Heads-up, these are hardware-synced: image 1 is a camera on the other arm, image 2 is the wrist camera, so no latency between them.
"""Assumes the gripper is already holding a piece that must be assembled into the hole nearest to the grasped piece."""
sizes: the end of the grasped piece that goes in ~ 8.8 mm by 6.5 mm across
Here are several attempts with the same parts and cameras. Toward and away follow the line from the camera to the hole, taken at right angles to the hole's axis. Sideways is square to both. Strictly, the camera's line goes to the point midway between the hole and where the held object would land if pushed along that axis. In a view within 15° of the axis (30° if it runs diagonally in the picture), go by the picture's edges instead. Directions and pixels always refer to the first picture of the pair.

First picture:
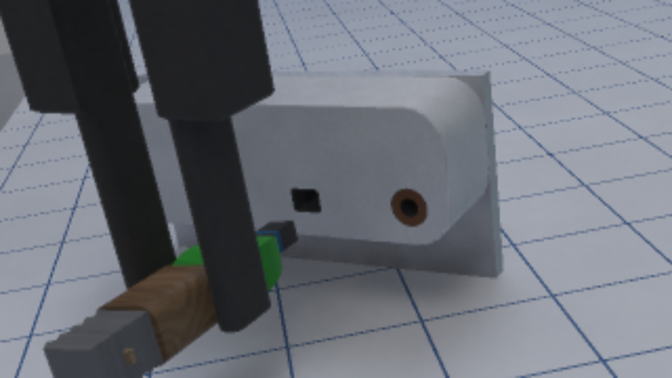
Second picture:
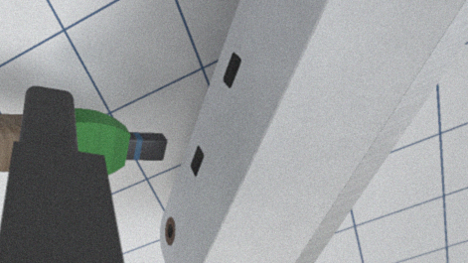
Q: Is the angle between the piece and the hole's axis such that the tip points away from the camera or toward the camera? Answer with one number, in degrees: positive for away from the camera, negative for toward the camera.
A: 4.5
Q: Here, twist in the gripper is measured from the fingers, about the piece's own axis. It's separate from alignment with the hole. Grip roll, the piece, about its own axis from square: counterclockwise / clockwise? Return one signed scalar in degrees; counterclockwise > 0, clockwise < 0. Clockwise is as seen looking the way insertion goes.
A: 5.6
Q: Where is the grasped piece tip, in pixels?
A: [284, 231]
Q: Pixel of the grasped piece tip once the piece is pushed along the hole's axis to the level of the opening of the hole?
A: [304, 215]
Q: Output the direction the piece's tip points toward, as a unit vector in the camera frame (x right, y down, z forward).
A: [0.41, -0.44, 0.80]

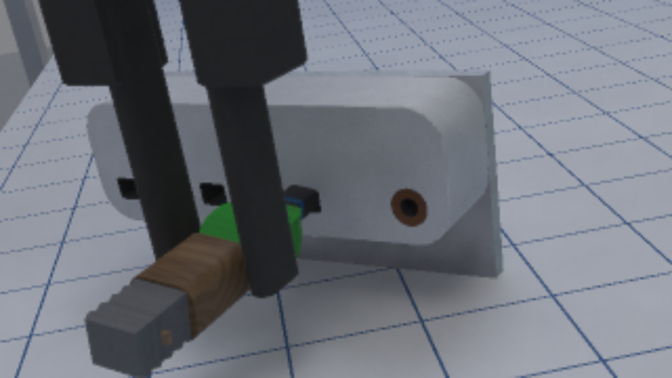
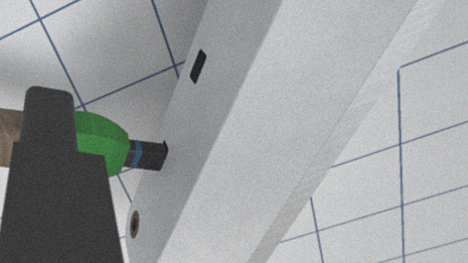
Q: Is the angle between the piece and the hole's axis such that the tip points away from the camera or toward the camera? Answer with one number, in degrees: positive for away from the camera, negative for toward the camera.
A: 2.0
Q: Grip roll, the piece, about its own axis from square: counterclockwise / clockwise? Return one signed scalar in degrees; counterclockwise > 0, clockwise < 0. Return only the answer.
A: -9.6
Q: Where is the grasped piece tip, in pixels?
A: [304, 196]
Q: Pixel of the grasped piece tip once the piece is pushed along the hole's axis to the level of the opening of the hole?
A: [304, 195]
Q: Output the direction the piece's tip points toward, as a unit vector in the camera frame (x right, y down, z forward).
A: [0.41, -0.50, 0.76]

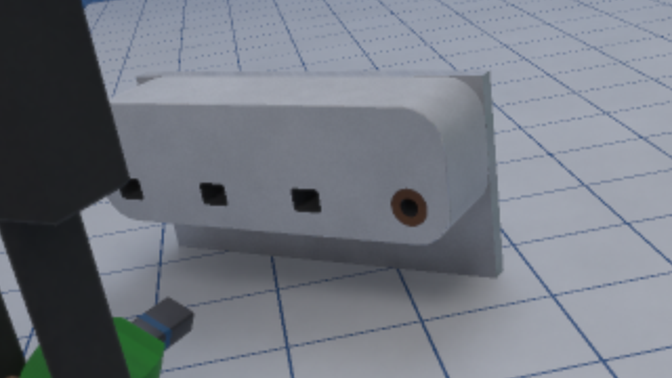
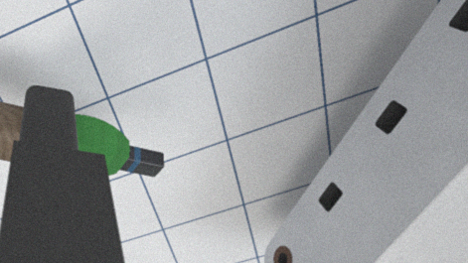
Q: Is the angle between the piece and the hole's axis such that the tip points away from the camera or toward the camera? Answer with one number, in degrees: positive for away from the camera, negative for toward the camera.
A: -1.5
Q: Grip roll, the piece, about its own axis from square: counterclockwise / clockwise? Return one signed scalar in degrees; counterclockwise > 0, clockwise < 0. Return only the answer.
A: -25.1
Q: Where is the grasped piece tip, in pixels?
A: [179, 313]
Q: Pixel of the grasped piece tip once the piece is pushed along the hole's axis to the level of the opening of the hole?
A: [313, 211]
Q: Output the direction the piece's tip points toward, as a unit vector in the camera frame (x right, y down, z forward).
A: [0.47, -0.49, 0.73]

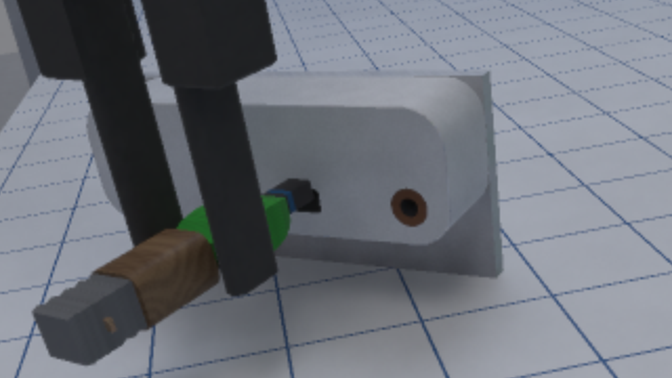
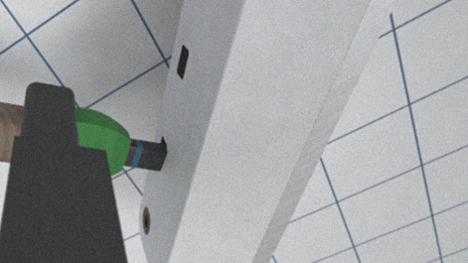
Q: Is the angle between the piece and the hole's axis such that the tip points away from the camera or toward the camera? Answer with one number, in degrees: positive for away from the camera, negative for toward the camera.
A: -7.8
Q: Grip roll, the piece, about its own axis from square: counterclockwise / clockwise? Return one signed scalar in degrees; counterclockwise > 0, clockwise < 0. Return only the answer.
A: 2.8
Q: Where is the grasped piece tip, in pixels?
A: [301, 188]
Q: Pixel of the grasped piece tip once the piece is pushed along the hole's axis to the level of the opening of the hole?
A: [303, 187]
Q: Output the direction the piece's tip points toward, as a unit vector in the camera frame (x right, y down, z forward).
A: [0.56, -0.50, 0.66]
